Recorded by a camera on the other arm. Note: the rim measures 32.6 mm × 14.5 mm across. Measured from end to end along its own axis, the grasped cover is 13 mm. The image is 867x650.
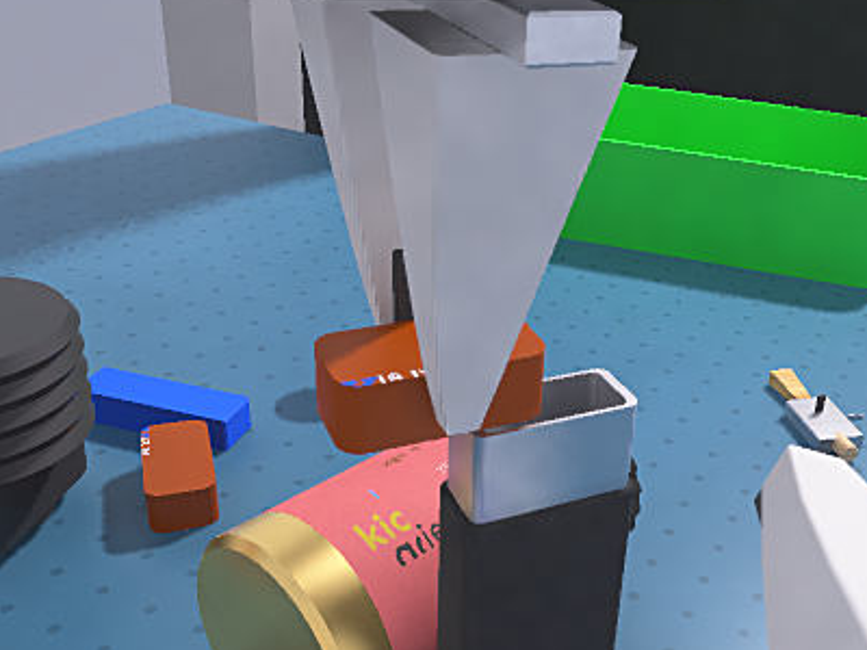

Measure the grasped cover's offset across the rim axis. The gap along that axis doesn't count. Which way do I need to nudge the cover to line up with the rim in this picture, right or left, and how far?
Right, 20.1 mm
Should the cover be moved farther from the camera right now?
Yes
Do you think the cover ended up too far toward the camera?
Yes
